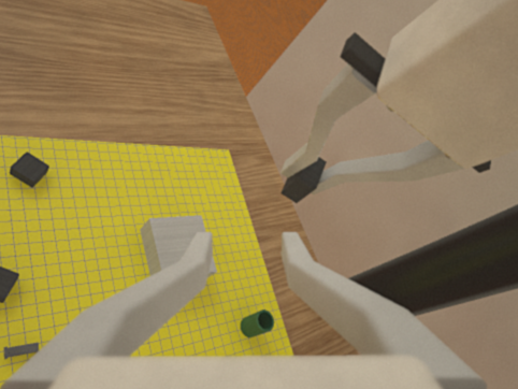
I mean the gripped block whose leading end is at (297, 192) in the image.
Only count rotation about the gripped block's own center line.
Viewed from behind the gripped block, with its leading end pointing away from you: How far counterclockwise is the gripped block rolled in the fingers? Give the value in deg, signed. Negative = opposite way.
-6
